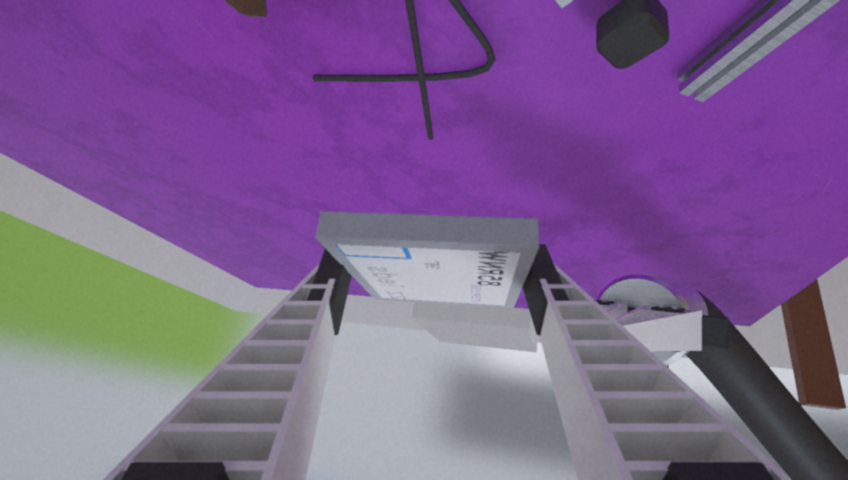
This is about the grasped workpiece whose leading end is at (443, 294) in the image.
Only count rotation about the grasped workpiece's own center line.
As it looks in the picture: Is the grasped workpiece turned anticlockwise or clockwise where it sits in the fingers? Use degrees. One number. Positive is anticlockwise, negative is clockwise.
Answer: -5

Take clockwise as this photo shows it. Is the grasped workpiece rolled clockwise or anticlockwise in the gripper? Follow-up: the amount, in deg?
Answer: clockwise, 5°

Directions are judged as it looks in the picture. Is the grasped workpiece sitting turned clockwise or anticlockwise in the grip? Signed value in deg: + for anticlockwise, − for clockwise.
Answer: -5
